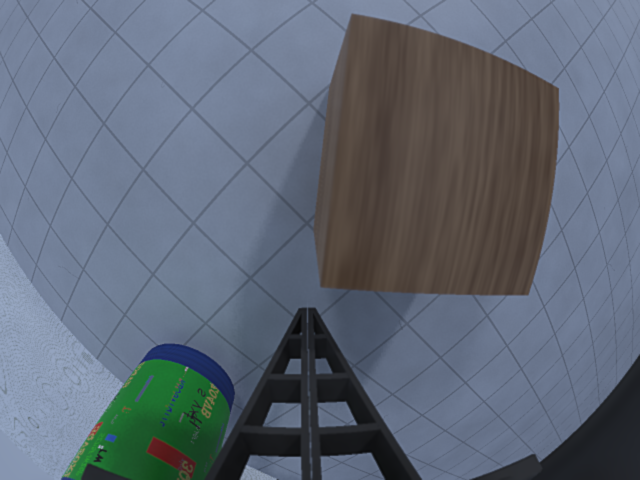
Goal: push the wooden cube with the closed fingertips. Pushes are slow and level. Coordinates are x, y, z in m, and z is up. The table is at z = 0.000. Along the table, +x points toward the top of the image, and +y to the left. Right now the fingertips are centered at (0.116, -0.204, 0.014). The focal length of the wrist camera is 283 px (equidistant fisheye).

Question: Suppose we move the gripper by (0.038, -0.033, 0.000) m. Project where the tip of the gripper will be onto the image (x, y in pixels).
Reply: (394, 222)

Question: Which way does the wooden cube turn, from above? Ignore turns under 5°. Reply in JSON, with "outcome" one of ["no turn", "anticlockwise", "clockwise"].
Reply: {"outcome": "anticlockwise"}
